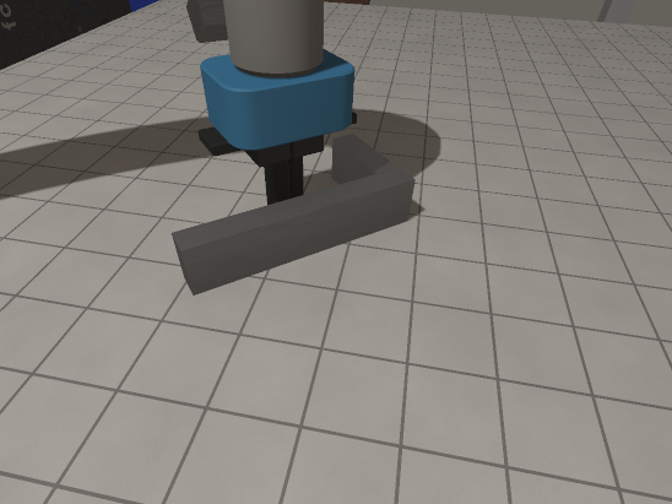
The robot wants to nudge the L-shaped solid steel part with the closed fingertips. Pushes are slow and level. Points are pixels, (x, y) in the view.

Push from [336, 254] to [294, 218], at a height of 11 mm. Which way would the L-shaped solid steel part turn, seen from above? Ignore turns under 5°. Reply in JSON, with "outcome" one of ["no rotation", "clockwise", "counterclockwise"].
{"outcome": "clockwise"}
